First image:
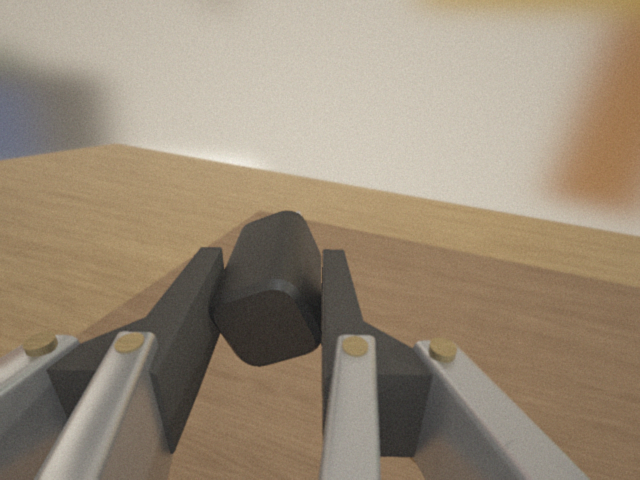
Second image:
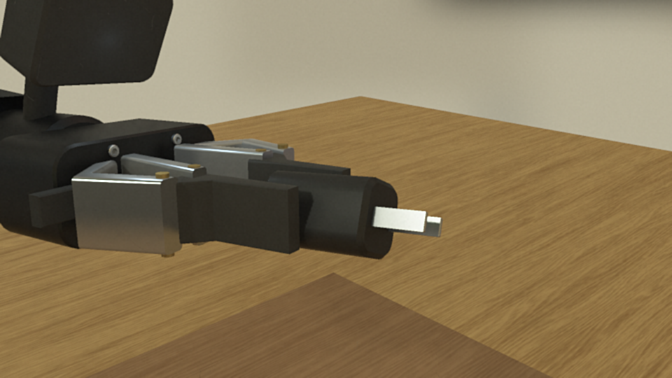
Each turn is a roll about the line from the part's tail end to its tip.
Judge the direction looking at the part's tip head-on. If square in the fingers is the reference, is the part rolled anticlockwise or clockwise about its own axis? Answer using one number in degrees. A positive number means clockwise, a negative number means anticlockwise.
23
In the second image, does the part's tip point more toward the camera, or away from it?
toward
